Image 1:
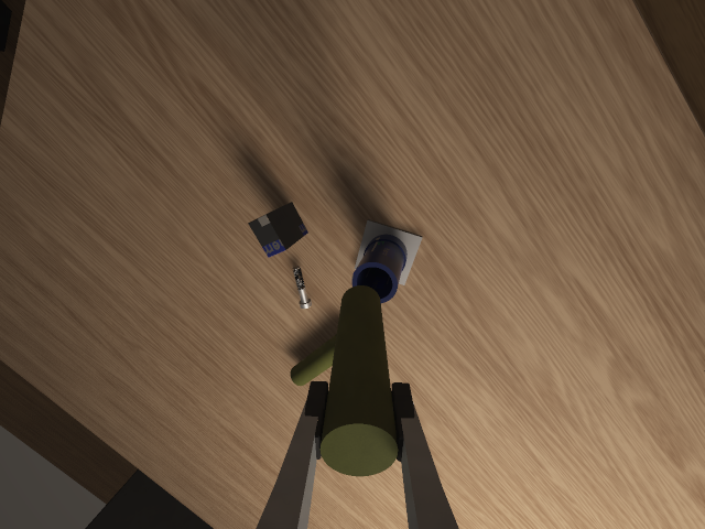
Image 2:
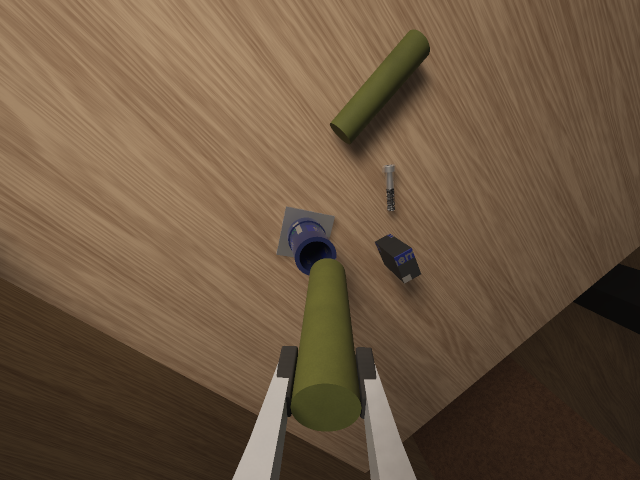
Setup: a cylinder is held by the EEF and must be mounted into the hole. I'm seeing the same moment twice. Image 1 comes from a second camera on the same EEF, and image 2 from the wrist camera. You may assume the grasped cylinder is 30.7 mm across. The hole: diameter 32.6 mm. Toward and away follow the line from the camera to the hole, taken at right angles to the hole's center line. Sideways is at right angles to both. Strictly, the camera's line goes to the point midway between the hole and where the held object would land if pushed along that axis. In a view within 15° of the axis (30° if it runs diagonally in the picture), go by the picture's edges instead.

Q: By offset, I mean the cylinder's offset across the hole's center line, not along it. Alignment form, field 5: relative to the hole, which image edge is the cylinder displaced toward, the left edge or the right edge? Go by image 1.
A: Left edge
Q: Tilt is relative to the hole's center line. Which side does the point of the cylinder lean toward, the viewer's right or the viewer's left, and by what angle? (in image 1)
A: The viewer's left, 11°
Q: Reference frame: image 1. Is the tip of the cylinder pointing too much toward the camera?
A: No
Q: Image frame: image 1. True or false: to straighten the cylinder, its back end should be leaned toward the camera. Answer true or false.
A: false
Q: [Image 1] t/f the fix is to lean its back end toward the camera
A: false
